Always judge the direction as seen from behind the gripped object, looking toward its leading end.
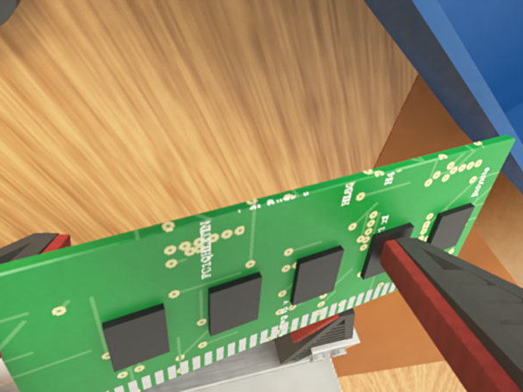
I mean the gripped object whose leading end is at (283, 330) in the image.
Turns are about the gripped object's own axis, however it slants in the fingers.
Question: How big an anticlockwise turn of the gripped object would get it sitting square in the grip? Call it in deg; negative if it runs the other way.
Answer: -21.6
